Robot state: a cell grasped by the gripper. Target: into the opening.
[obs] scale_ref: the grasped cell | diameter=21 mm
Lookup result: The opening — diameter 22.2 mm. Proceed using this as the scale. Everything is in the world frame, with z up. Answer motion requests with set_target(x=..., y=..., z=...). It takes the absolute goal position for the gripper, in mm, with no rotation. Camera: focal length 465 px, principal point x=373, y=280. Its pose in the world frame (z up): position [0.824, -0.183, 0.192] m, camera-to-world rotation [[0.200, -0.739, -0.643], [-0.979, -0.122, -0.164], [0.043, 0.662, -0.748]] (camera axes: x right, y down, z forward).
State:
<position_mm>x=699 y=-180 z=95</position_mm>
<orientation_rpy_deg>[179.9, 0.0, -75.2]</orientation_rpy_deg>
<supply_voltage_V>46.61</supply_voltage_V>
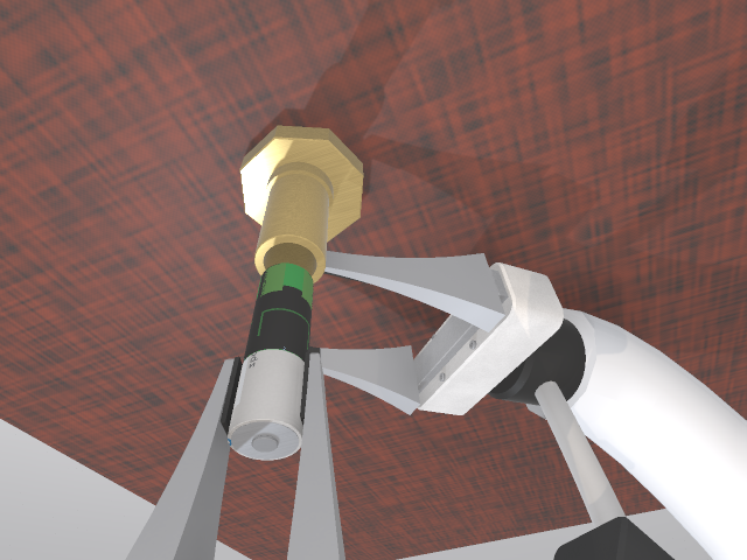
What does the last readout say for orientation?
[179.9, 0.0, -75.2]

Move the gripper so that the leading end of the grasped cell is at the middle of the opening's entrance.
set_target(x=698, y=-180, z=82)

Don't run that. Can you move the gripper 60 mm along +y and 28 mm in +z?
set_target(x=699, y=-120, z=123)
